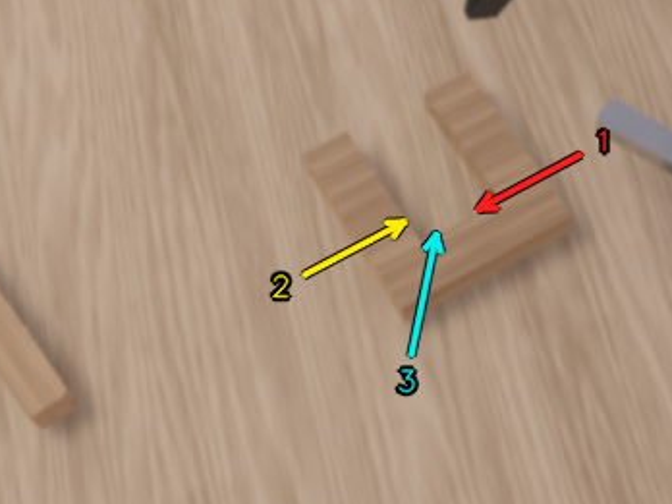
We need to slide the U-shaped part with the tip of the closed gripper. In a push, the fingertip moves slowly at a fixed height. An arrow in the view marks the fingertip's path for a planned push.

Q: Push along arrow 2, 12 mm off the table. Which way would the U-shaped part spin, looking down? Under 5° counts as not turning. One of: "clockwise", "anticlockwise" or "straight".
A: straight
